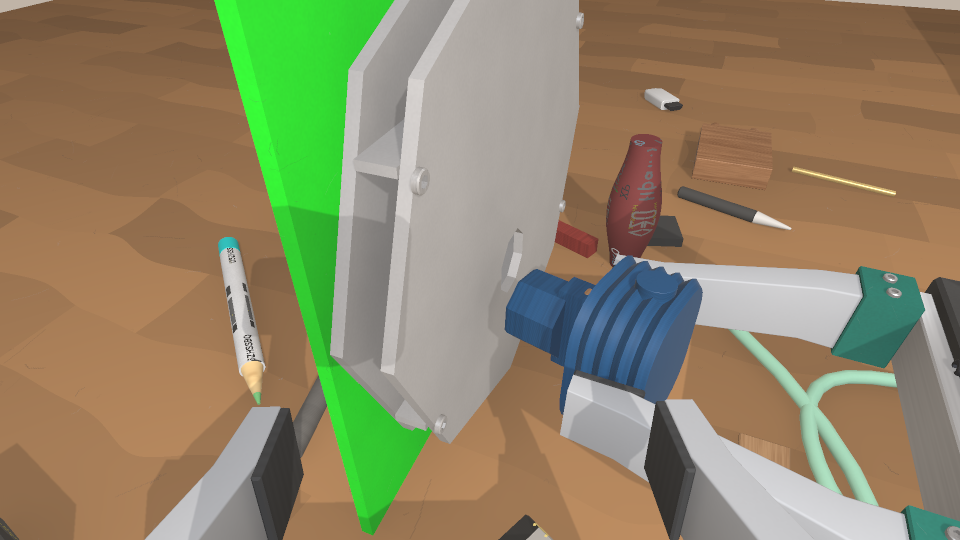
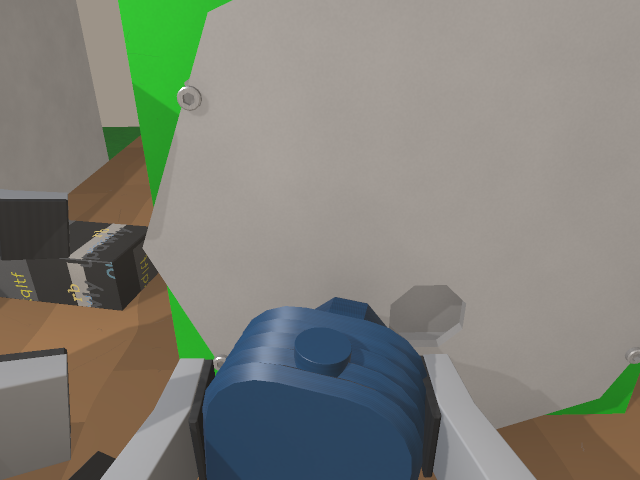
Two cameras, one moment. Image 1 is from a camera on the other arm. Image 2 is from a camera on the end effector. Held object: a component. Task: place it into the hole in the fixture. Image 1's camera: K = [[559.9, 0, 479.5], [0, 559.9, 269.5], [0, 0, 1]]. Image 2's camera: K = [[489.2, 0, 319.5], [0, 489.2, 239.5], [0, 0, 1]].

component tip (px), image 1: [524, 302]
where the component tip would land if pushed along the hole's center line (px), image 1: [486, 292]
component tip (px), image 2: [347, 331]
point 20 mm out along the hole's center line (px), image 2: [441, 355]
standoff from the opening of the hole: 1.45 cm
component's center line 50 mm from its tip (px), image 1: [657, 362]
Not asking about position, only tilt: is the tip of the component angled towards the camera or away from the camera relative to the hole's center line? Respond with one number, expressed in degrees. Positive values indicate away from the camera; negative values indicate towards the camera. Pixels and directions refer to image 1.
12
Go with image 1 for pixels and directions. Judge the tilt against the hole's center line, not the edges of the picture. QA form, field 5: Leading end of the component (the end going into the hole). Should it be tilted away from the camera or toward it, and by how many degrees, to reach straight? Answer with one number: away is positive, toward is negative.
-12°
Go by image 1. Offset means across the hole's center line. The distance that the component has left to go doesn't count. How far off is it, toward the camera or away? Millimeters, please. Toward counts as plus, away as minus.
+25.2 mm
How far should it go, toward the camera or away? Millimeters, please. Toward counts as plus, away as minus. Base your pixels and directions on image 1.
-25.2 mm
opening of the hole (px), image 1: [512, 260]
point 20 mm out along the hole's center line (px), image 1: [559, 272]
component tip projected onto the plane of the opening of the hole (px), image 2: [344, 305]
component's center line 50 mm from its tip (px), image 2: [305, 462]
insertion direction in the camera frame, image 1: [-0.93, -0.23, 0.30]
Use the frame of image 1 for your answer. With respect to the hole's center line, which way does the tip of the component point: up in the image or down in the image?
up
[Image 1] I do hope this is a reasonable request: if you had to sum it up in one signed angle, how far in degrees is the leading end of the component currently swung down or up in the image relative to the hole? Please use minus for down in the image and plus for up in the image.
+8°
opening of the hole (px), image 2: [427, 317]
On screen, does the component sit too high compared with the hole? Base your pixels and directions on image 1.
No
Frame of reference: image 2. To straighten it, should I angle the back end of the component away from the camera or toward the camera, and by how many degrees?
Away from the camera, 5 degrees
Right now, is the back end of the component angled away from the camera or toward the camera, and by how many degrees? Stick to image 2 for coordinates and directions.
Toward the camera, 5 degrees
